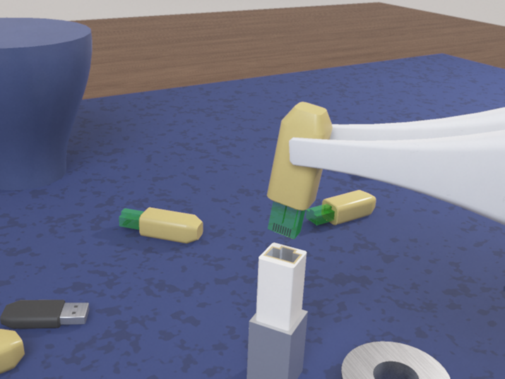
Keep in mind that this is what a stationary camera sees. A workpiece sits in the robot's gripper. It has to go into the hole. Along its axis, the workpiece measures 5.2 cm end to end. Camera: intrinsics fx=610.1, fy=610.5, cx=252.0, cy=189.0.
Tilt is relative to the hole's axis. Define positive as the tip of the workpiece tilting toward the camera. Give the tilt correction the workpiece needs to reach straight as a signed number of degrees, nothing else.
3.2

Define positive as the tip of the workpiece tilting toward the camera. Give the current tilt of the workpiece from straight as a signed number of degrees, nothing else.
-3.2

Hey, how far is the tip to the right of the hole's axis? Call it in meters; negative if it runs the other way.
0.000

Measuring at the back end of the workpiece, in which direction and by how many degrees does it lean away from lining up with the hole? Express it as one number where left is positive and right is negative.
-7.4°

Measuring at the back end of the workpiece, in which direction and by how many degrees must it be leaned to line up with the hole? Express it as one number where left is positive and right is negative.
+7.4°
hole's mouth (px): [282, 254]
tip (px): [283, 231]
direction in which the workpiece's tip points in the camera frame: [-0.16, 0.87, 0.47]
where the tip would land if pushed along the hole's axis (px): [282, 254]
